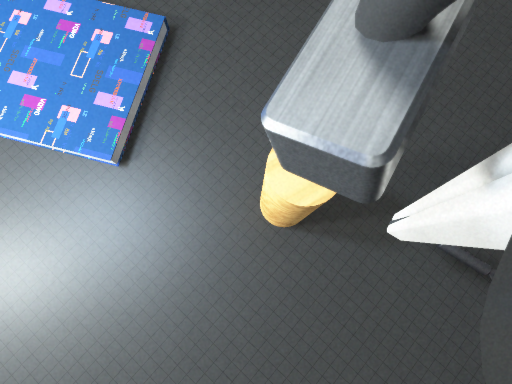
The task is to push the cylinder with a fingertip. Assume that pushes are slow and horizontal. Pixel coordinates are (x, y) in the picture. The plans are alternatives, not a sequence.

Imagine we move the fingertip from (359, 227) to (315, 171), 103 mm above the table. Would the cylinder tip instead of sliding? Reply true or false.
true

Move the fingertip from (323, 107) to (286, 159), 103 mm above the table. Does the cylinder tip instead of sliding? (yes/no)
yes
